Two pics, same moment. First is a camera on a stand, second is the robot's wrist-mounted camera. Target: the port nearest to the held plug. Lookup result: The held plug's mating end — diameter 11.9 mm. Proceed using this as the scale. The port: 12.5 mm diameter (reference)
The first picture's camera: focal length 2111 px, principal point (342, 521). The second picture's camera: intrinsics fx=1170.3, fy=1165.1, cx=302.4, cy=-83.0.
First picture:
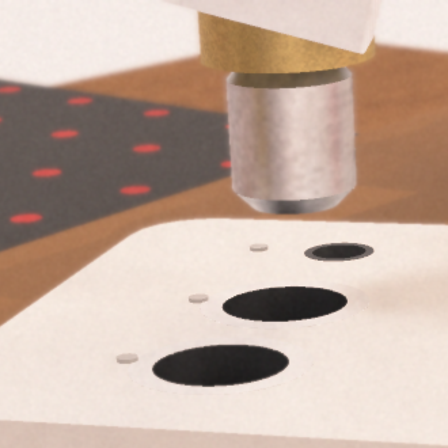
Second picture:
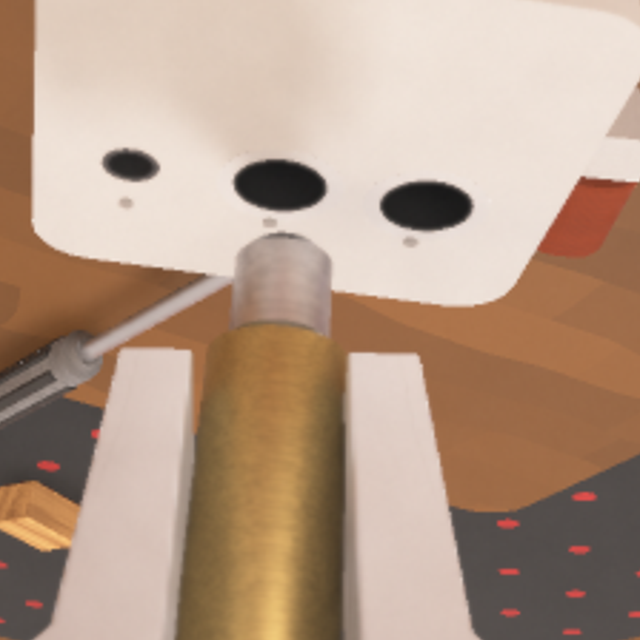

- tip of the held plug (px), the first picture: (295, 203)
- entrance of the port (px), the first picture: (284, 303)
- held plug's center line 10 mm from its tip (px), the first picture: (290, 100)
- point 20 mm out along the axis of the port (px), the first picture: (274, 101)
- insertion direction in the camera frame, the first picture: [0.04, 0.93, 0.38]
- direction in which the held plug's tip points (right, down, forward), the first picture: [0.04, 0.93, 0.38]
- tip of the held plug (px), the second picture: (284, 250)
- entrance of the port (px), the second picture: (280, 186)
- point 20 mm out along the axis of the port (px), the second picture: (269, 329)
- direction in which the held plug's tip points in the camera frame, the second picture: [0.05, -0.70, 0.72]
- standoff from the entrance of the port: 10.3 mm
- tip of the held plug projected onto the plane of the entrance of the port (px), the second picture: (289, 179)
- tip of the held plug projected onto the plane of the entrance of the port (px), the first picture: (300, 307)
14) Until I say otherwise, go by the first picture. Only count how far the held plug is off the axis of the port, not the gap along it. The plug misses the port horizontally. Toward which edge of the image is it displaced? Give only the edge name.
right
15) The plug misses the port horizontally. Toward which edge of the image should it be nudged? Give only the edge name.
left
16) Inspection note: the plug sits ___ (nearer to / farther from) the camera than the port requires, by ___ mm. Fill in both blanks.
Nearer to, 1.5 mm
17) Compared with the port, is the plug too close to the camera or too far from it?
Too close
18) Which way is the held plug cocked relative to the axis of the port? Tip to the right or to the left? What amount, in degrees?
0°
